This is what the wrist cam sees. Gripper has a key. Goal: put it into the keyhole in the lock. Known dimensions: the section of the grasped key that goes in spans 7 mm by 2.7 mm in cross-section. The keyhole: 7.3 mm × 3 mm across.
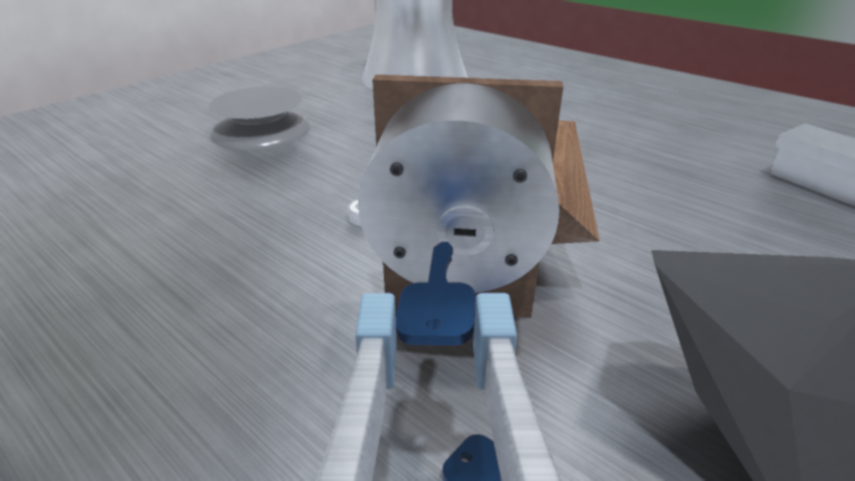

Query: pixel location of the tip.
(445, 244)
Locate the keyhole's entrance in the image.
(465, 232)
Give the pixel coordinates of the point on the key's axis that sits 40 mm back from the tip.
(433, 335)
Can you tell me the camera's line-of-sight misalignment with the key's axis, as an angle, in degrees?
37 deg
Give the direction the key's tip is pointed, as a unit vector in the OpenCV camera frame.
[0.10, -0.60, 0.80]
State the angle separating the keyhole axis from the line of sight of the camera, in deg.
33 deg
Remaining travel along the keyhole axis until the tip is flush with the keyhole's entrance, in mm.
4.2 mm
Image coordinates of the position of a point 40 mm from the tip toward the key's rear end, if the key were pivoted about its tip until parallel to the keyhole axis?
(431, 330)
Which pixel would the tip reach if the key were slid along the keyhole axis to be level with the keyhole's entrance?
(446, 237)
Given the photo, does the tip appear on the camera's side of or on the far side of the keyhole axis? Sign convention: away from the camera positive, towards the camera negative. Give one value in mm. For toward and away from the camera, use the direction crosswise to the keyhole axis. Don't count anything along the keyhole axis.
3.0
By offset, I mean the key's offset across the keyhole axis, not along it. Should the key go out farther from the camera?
No
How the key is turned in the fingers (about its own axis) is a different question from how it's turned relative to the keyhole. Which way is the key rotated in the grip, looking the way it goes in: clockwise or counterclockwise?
counterclockwise
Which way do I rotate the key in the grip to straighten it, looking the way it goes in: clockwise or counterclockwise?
clockwise
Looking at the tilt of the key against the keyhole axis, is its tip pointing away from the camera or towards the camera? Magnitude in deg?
Towards, 3 deg
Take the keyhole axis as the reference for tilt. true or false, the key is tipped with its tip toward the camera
true
